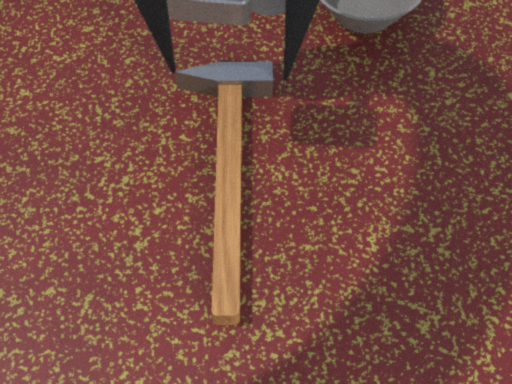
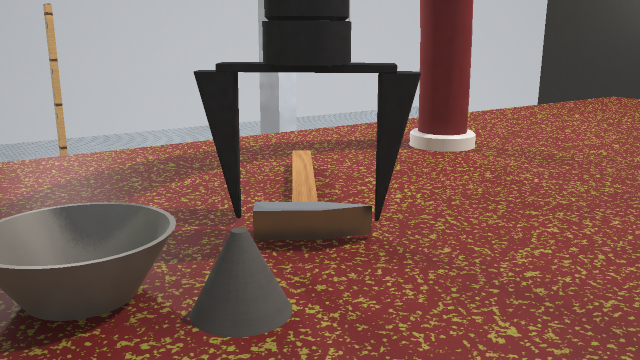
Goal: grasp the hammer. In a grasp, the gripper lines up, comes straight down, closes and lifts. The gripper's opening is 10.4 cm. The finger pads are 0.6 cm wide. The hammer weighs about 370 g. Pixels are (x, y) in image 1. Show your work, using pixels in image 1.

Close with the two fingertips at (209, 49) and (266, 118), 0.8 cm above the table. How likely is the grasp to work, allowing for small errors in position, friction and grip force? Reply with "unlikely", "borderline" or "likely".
Way in: clear.
The fingers overlap it by 1.5 cm from their tips.
Width at the pads: 3.0 cm
Once gripped, the pads press on it about 30° from head-on.
Weight: about 370 g
Center of mass: (233, 94), 1.7 cm horizontally from the middle of where it's gripped
The pads can hold that.
Answer: likely
